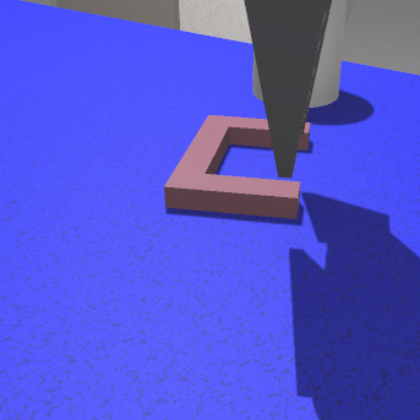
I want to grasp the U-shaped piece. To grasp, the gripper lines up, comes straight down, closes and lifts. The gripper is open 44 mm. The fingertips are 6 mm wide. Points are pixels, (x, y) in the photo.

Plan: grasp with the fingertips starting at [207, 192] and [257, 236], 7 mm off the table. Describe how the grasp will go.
A finger hits the U-shaped piece on the way in.
